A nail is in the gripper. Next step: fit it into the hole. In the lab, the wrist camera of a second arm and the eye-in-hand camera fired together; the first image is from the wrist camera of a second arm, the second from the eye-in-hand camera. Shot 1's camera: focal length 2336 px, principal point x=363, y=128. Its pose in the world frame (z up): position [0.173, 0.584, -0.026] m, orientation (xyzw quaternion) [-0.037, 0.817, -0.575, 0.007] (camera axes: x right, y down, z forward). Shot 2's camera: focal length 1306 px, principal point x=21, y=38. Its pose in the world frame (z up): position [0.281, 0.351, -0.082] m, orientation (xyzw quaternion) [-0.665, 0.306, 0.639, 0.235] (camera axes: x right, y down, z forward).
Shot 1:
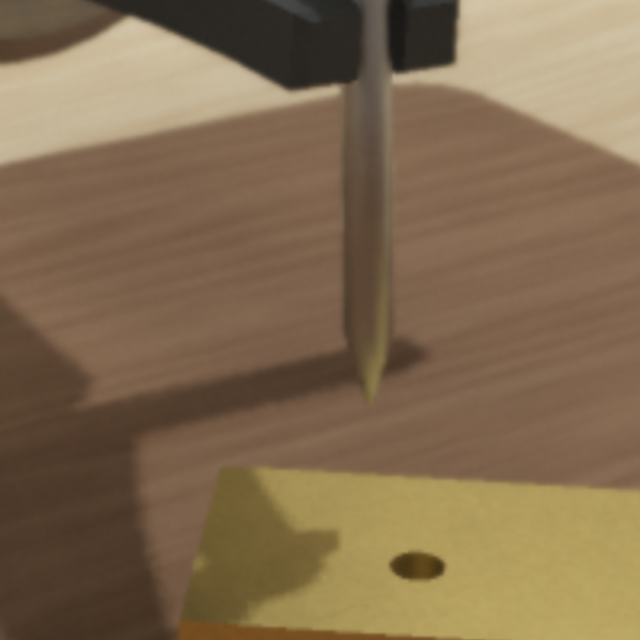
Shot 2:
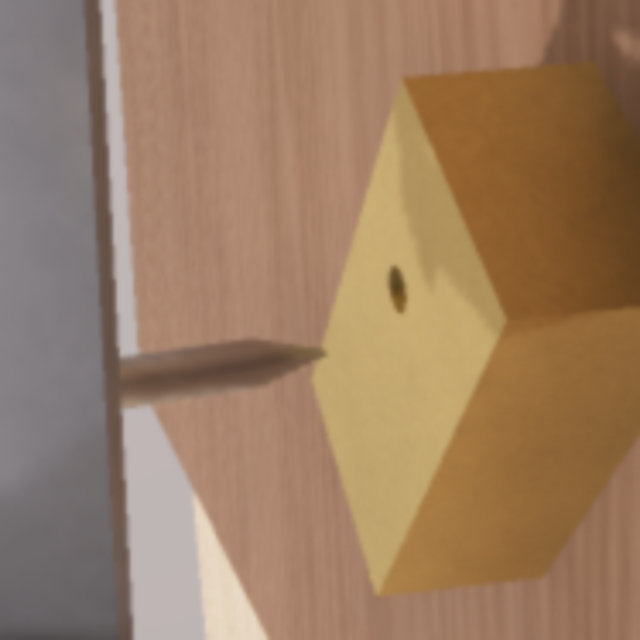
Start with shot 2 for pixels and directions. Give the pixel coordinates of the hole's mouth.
x=397, y=289
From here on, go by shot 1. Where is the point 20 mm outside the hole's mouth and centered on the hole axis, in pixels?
x=427, y=343
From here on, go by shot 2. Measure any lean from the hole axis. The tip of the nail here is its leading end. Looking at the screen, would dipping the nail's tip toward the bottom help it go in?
Yes
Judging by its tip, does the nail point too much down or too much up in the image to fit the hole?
up
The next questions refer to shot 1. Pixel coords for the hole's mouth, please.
x=417, y=566
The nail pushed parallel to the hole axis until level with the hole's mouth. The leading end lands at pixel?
x=365, y=510
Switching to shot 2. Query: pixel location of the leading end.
x=325, y=352
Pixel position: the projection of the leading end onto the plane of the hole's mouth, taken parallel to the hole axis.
x=439, y=341
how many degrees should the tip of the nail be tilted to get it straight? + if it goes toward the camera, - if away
+5°
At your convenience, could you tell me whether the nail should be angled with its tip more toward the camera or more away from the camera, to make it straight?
Toward
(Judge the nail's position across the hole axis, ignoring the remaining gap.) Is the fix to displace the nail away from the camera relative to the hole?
Yes
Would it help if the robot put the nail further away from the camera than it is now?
Yes
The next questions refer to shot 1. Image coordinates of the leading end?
x=369, y=403
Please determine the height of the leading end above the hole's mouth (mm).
10.1 mm
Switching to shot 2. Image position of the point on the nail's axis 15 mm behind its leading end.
x=157, y=377
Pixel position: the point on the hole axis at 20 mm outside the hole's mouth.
x=188, y=309
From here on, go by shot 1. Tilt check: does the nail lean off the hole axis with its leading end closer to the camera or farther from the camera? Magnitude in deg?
closer, 5°
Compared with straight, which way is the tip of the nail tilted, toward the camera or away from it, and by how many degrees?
Toward the camera, 5°
